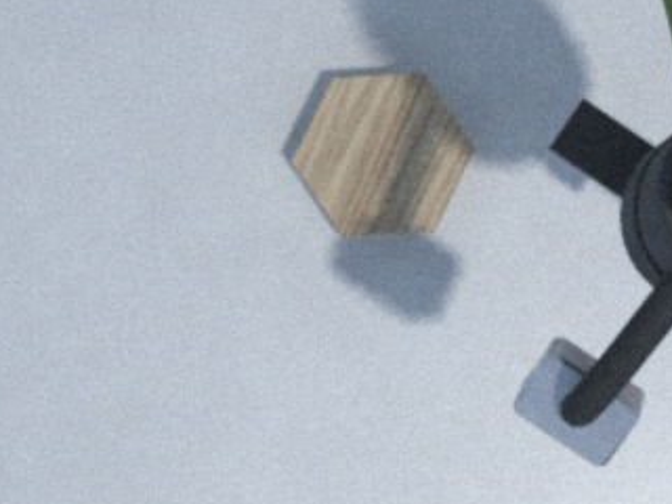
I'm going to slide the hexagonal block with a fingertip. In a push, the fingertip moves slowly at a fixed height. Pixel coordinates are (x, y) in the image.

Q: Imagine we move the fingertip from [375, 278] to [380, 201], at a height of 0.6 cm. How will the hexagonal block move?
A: It slides along with almost no turn.

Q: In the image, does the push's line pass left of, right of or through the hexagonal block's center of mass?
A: Through it

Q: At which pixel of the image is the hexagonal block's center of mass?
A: [383, 155]

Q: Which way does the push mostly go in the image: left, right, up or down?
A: up
